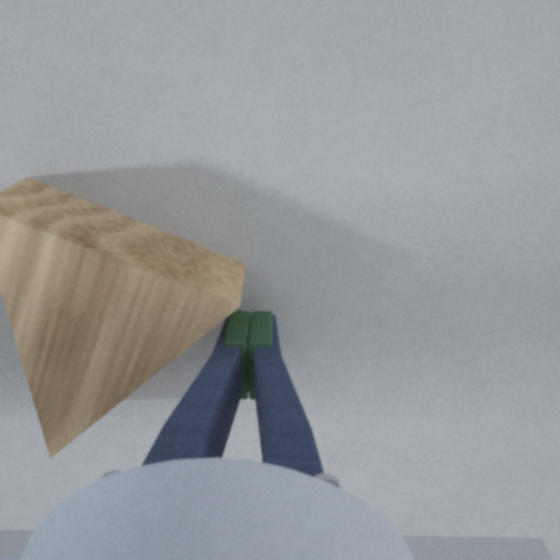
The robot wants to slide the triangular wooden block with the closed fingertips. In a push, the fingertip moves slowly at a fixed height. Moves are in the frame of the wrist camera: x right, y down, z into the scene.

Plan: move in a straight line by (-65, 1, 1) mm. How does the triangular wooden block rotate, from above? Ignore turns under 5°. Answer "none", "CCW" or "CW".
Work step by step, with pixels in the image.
The push goes from (251, 338) to (50, 342).
In the image, it goes mostly left.
The center of mass is at (105, 310). Projected to the push's height, it's at (112, 299).
The push's line passes below the center of mass.
Pushing left, below the center of mass, turns it clockwise.
Answer: CW

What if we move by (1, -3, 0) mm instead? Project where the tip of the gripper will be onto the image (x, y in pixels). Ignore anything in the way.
(253, 327)

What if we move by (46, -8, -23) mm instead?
(413, 319)

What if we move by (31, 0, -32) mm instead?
(365, 352)
